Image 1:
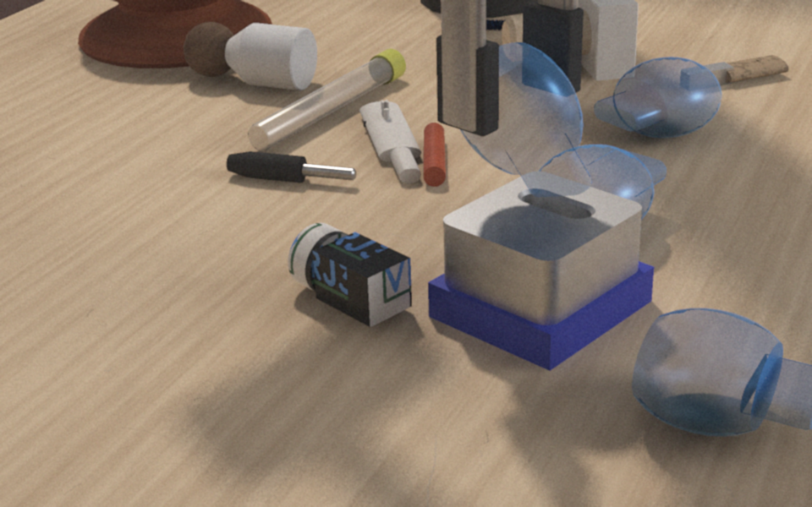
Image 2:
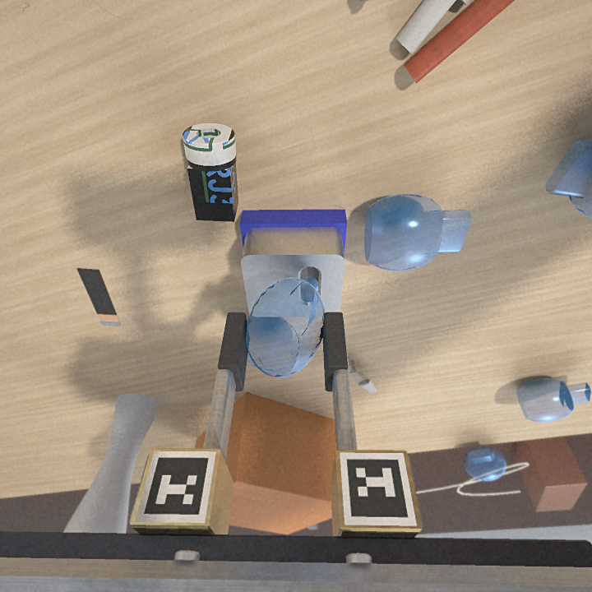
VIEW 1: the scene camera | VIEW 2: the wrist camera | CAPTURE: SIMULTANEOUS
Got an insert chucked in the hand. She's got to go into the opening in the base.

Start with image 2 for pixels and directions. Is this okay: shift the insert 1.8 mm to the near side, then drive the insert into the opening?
No. Tilt the insert's tail end 19 degrees right and 22 degrees to the far side, pivoting on its tip. Then make that move, and slide it straight in.
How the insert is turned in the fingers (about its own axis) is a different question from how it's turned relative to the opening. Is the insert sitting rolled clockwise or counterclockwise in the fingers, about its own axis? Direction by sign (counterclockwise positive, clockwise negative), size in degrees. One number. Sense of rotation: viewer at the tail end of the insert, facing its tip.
-4
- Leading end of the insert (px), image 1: (562, 188)
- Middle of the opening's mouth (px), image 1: (556, 203)
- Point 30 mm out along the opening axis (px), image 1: (559, 95)
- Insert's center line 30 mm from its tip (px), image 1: (507, 95)
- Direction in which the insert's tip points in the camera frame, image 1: [0.51, 0.76, 0.42]
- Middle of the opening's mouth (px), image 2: (309, 286)
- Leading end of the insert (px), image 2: (309, 298)
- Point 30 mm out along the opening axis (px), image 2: (310, 344)
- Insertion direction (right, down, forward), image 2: [0.02, -0.72, 0.70]
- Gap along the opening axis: 4.8 mm
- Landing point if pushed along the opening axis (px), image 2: (309, 290)
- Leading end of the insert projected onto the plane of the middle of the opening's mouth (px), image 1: (561, 205)
